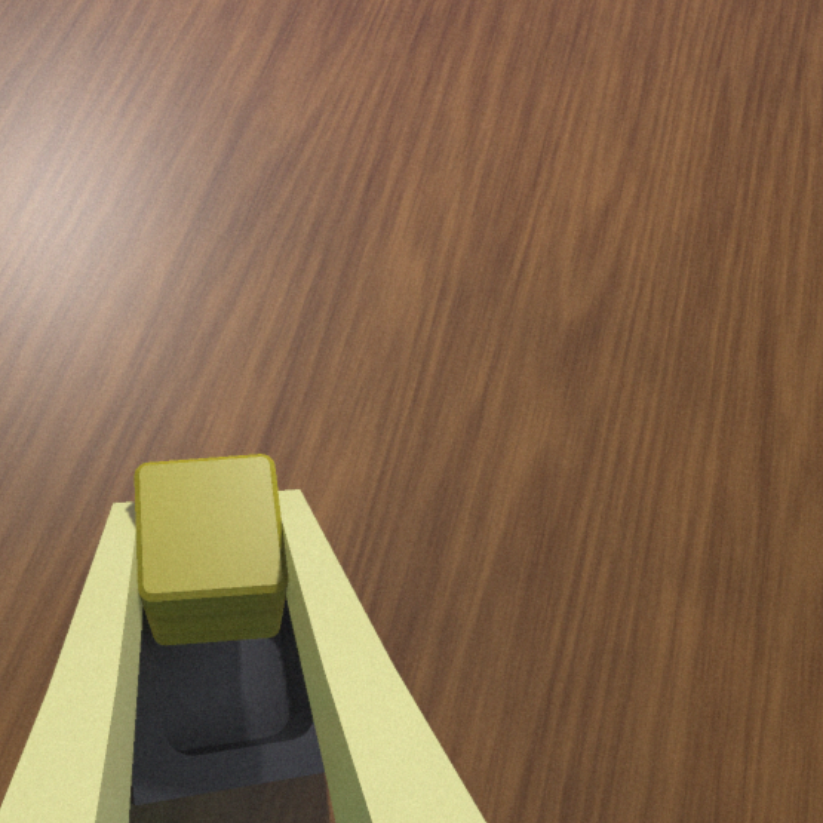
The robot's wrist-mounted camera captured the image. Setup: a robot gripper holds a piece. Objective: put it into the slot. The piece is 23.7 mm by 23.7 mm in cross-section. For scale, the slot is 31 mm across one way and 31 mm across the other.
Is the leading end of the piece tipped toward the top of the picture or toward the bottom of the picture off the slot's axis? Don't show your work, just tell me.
Down
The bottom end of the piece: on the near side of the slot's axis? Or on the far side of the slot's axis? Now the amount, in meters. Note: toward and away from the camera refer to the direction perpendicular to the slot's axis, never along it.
Near side, 0.0021 m
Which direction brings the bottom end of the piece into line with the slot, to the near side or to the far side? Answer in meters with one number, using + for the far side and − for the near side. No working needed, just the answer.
0.0021
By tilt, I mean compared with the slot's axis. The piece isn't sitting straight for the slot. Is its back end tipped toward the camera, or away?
Toward
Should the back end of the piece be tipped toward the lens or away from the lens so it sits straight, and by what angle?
Away from the lens, 14°
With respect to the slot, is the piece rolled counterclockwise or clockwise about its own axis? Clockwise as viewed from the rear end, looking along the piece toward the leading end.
Clockwise
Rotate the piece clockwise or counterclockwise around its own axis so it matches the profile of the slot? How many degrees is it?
Counterclockwise, 5 degrees
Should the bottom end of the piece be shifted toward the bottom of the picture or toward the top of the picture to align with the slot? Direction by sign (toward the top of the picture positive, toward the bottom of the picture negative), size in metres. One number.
-0.0157
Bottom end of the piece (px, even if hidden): [212, 580]
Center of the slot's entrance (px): [234, 661]
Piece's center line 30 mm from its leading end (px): [208, 525]
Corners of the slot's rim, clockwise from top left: [147, 588], [294, 573], [320, 735], [165, 760]
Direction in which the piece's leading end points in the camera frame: [0.04, 0.50, 0.86]
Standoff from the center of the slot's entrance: 0.0062 m
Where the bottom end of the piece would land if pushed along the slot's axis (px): [204, 583]
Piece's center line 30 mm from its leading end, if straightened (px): [265, 558]
